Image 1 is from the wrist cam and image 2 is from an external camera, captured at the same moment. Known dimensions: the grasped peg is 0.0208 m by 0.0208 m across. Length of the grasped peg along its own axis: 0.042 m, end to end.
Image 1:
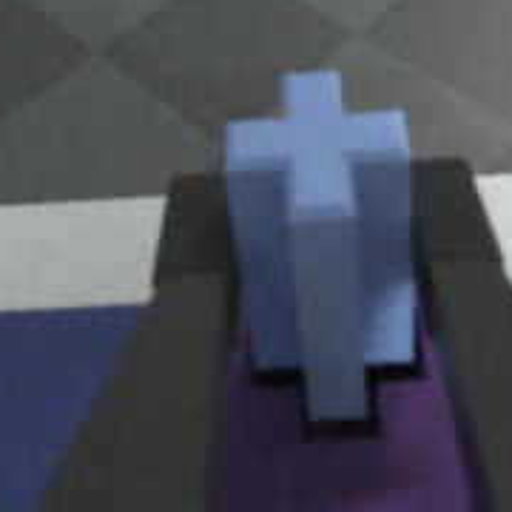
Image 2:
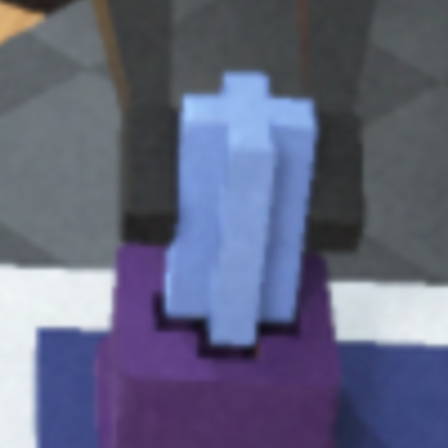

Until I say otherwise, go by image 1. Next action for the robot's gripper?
It's lined up and straight, so push it straight in.
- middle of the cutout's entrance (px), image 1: (334, 346)
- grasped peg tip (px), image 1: (332, 342)
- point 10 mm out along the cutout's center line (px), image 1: (330, 304)
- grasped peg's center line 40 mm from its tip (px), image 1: (315, 148)
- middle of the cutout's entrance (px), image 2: (226, 313)
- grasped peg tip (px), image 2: (228, 309)
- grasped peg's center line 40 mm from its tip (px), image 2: (249, 118)
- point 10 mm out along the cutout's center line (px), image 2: (231, 267)
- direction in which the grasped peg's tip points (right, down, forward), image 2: [0.04, 0.82, 0.57]
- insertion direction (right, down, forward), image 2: [0.04, 0.82, 0.58]
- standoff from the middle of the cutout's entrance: 1.0 mm
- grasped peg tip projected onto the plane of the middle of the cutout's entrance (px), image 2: (227, 313)
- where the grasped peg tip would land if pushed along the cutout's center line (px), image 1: (332, 347)
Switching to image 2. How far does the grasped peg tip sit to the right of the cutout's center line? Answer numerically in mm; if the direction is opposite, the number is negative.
0.2
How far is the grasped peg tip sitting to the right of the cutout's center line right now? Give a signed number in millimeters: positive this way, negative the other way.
0.2
